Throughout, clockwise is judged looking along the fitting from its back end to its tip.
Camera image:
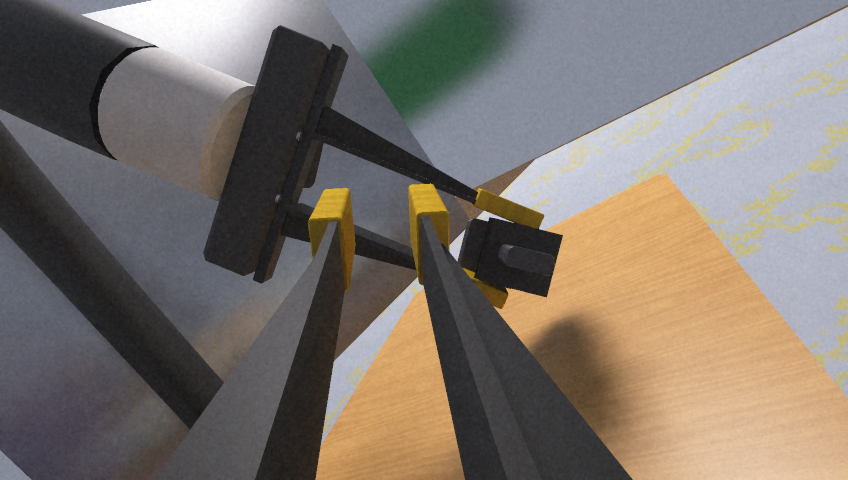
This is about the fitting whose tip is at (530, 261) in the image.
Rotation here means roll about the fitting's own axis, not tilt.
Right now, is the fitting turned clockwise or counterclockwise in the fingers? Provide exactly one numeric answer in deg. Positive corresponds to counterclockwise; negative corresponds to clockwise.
-8.1
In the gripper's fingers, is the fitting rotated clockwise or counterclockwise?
Clockwise
